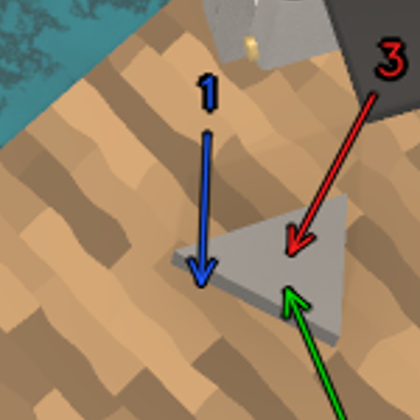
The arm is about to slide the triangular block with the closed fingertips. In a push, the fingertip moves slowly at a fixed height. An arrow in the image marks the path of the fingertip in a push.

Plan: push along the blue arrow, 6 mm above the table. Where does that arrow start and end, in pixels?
From (207, 134) to (201, 283)

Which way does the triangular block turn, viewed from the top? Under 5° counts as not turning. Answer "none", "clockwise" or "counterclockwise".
counterclockwise
